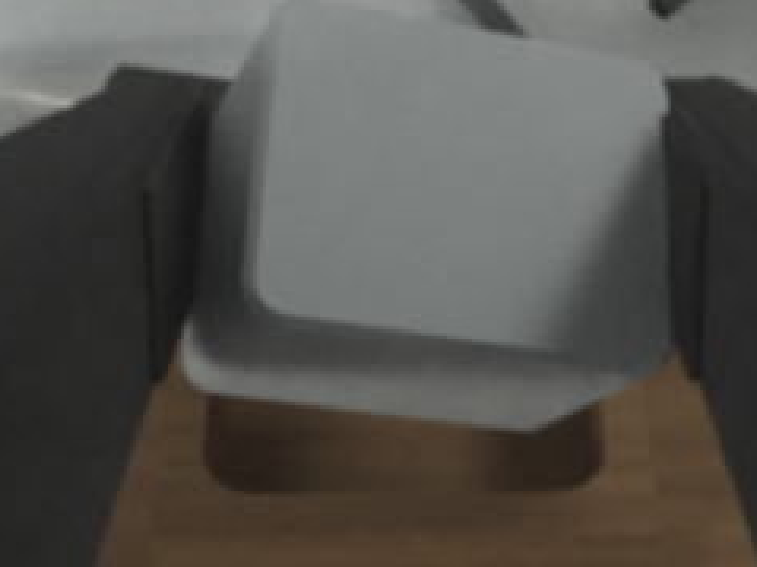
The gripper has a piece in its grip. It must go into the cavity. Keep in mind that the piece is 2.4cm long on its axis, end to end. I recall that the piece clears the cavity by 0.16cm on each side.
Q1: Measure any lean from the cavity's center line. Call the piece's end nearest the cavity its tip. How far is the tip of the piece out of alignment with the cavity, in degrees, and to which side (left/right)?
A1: 18 degrees, left
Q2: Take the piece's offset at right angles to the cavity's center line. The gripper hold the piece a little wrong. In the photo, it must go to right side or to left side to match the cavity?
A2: Right side
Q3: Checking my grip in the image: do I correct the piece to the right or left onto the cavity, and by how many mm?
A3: Right, 2.1 mm
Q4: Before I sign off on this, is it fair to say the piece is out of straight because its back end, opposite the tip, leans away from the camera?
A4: No
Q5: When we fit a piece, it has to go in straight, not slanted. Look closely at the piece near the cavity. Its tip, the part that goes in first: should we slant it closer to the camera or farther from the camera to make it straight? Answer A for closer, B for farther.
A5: A
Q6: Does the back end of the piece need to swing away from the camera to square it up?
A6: Yes
